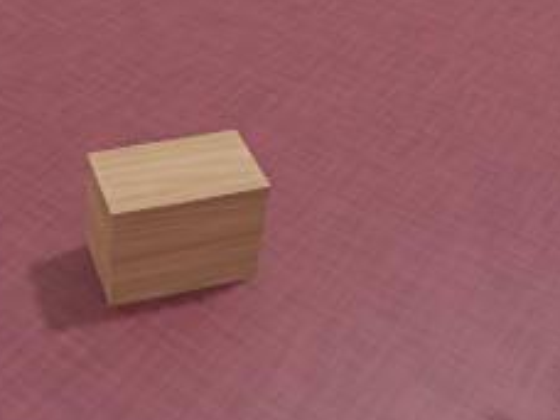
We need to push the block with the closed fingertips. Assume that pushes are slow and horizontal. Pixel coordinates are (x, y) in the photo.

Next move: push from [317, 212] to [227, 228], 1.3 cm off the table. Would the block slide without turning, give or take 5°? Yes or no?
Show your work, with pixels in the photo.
In the photo, it goes mostly left.
The center of mass is at [173, 217]. Projected to the push's height, it's at [171, 239].
The push's line passes through the center of mass.
Pushing left, through the center of mass, slides it with almost no turn.
Answer: Yes
